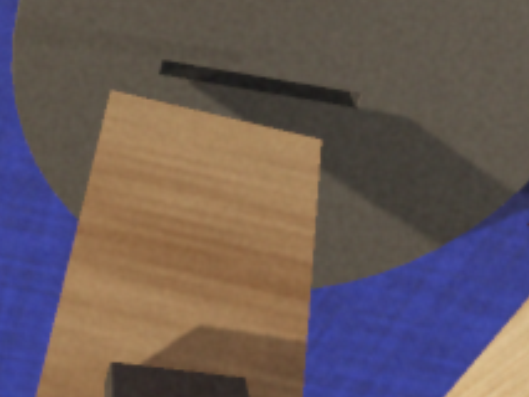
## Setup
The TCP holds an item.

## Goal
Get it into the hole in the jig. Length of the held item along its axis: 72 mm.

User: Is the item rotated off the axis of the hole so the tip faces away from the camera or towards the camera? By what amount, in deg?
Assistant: towards, 15°
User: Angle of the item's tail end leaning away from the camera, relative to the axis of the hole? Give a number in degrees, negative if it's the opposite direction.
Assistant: 15
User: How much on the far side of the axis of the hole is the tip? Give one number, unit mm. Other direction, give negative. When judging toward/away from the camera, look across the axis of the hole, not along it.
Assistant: -5
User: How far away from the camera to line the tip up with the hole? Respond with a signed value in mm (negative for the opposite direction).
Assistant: 5
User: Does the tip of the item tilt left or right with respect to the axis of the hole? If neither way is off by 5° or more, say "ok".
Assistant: right
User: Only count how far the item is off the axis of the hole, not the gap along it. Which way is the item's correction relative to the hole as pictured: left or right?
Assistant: Right
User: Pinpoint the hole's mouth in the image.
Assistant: [261, 84]
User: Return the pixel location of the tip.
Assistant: [214, 118]
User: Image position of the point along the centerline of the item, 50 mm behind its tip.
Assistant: [179, 341]
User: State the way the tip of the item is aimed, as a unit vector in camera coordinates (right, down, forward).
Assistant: [0.19, -0.85, 0.49]
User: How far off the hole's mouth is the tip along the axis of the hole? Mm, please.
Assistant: 17 mm
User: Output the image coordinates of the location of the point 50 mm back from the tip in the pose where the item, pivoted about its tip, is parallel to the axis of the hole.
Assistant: [237, 290]
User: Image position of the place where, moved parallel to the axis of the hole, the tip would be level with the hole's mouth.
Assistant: [209, 74]
